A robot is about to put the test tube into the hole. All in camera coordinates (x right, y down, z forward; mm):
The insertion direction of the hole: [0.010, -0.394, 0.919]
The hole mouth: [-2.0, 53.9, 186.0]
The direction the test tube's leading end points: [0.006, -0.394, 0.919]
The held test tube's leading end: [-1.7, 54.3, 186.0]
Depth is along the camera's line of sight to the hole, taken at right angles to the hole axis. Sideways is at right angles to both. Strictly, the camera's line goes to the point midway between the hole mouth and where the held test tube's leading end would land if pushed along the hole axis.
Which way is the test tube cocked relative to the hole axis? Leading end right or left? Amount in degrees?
0°
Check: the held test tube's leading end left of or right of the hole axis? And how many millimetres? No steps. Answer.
Right, 0.4 mm
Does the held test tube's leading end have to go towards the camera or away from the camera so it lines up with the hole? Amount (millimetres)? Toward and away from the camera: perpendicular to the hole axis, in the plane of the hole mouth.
Towards, 0.4 mm
